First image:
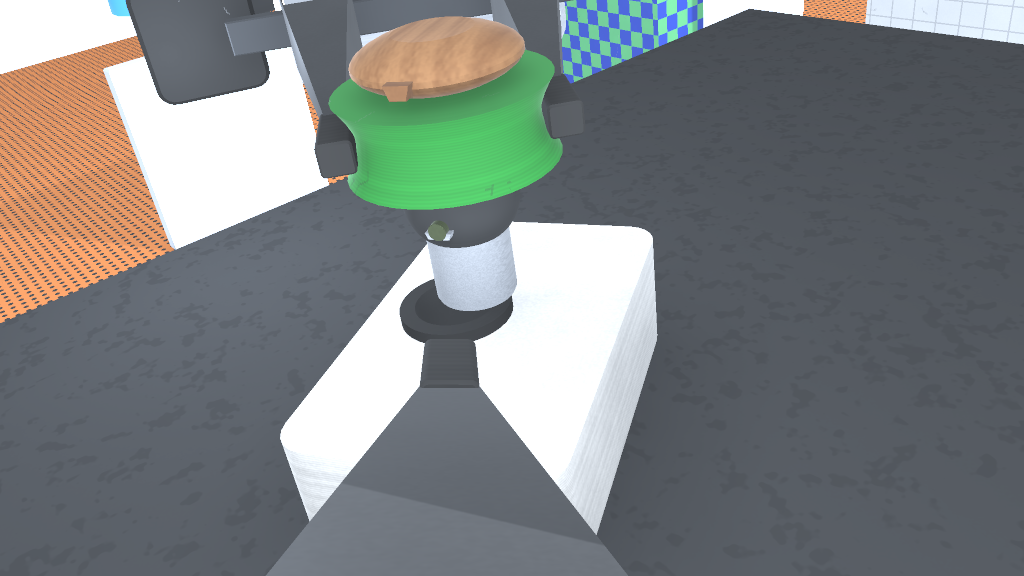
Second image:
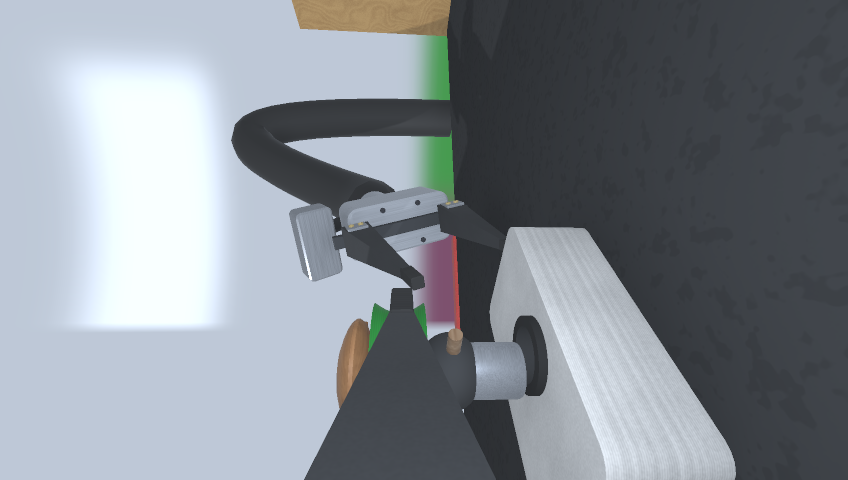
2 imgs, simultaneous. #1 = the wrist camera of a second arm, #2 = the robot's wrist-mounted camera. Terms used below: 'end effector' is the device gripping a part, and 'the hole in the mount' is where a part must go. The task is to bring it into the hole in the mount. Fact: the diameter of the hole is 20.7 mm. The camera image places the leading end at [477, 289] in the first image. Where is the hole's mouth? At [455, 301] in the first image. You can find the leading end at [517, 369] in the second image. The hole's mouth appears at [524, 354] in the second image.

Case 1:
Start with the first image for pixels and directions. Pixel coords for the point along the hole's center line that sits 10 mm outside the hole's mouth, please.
[448, 267]
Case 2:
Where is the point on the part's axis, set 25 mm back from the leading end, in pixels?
[462, 200]
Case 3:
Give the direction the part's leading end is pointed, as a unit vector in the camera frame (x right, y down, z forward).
[0.13, 0.84, 0.52]
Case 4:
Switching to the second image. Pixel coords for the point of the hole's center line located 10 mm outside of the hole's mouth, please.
[498, 354]
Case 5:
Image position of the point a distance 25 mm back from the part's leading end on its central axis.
[451, 370]
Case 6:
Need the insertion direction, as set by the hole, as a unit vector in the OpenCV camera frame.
[1.00, 0.01, 0.07]
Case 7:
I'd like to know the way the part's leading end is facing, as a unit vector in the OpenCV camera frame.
[1.00, 0.01, 0.07]
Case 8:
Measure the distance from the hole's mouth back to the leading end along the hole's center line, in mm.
2
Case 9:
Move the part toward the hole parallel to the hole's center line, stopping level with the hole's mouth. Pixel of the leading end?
[523, 369]
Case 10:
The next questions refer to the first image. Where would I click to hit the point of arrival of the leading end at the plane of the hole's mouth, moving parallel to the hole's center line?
[479, 296]
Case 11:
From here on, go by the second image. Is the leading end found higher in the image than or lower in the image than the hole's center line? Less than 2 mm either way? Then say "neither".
lower
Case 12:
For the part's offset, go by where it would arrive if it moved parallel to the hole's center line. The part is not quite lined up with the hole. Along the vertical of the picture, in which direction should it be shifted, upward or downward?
Upward
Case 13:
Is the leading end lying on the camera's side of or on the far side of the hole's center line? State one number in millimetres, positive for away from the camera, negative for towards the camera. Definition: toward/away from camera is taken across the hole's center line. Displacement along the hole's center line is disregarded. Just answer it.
3
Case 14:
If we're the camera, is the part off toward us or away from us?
away from us
